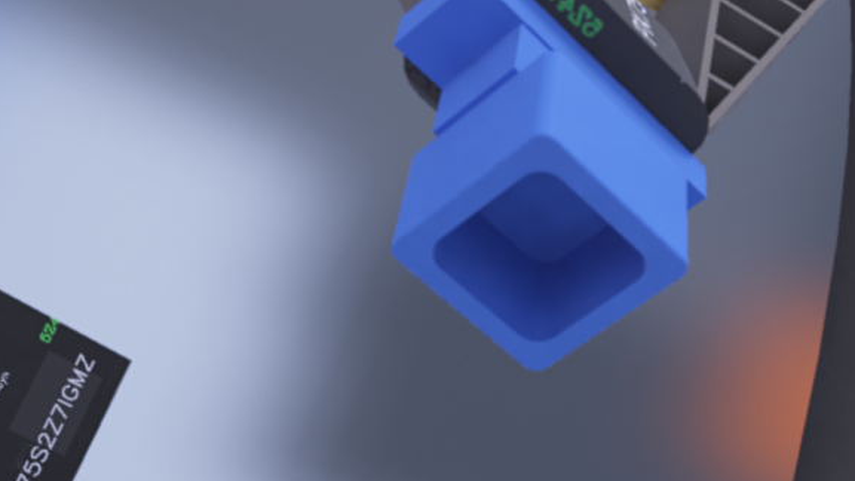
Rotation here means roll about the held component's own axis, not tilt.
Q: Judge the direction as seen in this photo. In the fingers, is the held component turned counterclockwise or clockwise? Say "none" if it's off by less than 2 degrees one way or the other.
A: clockwise
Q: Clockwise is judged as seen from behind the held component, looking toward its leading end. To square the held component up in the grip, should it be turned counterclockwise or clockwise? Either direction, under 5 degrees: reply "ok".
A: clockwise
